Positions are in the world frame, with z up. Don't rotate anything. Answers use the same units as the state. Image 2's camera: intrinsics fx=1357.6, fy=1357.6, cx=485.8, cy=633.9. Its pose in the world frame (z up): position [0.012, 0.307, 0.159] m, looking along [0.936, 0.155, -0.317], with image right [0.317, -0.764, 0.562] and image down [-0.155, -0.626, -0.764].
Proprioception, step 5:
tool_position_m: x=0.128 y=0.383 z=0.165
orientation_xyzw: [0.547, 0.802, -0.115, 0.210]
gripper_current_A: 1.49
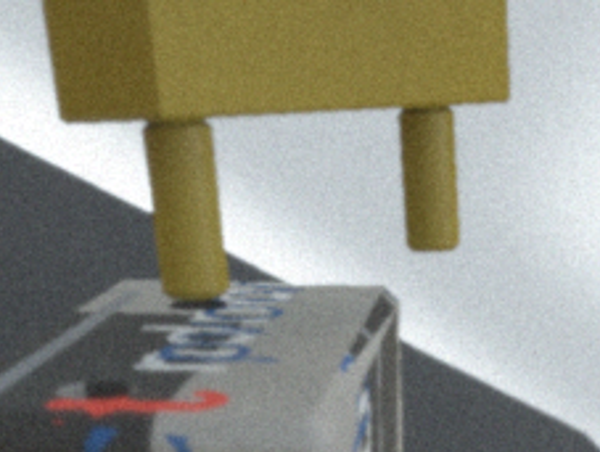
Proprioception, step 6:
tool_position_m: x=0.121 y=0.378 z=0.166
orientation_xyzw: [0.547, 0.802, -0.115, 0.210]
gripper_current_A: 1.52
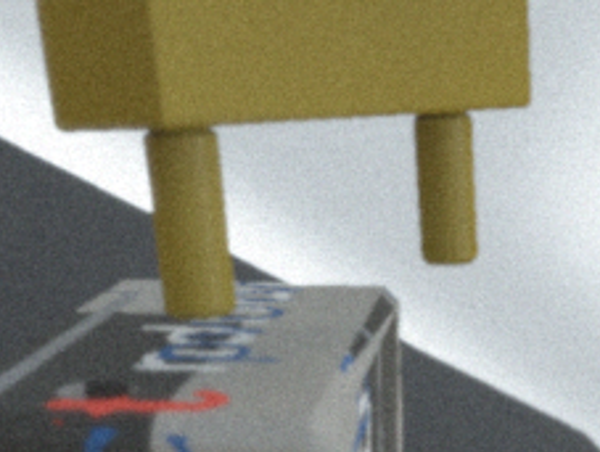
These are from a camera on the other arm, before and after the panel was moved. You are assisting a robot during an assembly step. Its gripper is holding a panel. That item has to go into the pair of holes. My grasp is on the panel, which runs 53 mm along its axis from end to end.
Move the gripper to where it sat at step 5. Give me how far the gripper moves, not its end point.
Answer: x=0.007 y=0.005 z=-0.001

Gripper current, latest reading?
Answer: 1.52 A

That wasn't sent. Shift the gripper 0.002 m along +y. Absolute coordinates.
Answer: x=0.121 y=0.380 z=0.166
